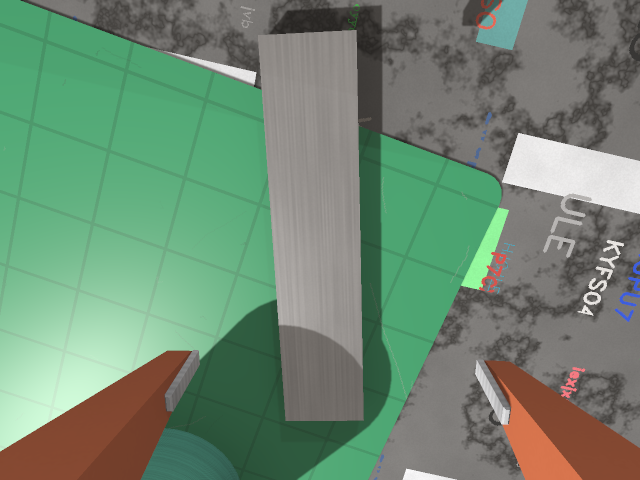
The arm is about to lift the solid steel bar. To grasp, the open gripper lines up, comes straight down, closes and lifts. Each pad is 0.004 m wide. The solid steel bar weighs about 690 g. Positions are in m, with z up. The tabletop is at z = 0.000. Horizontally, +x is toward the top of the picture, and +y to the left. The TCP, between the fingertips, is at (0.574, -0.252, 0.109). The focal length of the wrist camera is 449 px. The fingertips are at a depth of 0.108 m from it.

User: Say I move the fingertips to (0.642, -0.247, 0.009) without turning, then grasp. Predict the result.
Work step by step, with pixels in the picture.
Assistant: Open fingertips: (248, 87) and (407, 88)
Their height above the table: 0.009 m
Way in: clear.
The fingers overlap it by 0.004 m from their tips.
Width at the pads: 0.038 m
Once gripped, the pads press on it head-on.
Weight: about 690 g
Center of mass: (317, 245), 0.069 m horizontally from the middle of where it's gripped
That's more twist than the pads can resist.
Answer: It swings in the fingers, since they grip too far from its center of mass.
